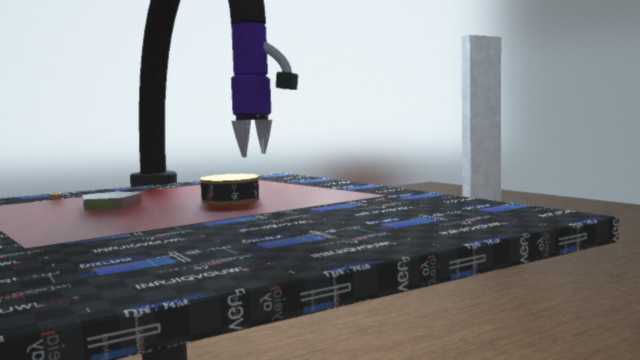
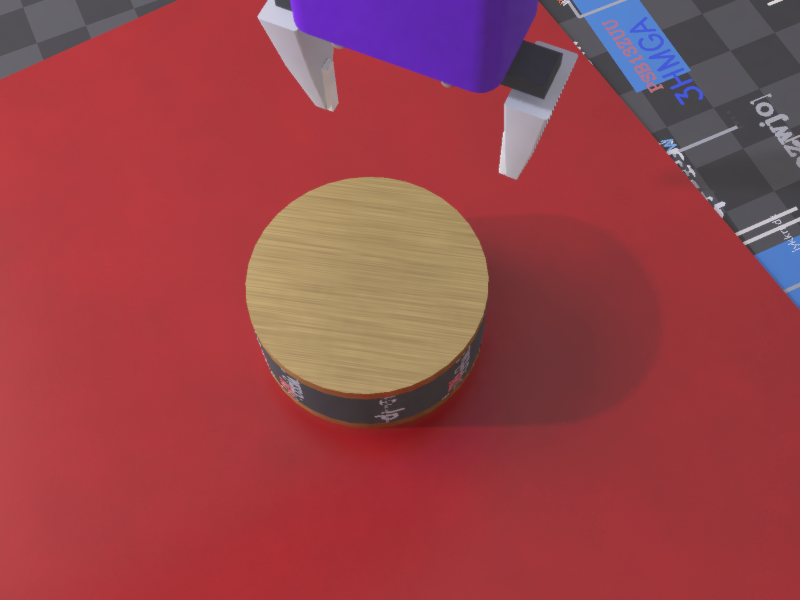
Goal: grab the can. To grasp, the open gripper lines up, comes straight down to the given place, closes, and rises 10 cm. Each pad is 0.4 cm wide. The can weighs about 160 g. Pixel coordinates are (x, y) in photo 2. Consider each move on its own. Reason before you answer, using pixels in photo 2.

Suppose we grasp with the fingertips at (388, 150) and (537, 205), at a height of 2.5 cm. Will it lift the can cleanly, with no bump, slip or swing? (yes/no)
Way in: clear.
Between the pads: nothing. They close 1.3 cm to the side of it.
Answer: no

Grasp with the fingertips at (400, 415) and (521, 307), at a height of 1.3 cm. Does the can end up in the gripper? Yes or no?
Way in: a finger hits the can at (393, 390).
Answer: No
